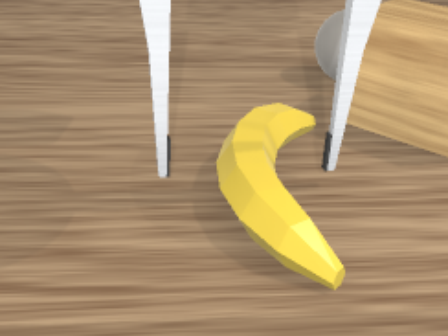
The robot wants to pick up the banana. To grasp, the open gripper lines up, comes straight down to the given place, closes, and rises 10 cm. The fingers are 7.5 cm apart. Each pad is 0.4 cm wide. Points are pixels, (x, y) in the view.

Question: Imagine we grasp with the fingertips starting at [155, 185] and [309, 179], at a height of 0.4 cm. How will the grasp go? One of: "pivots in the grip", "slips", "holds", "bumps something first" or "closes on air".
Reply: holds
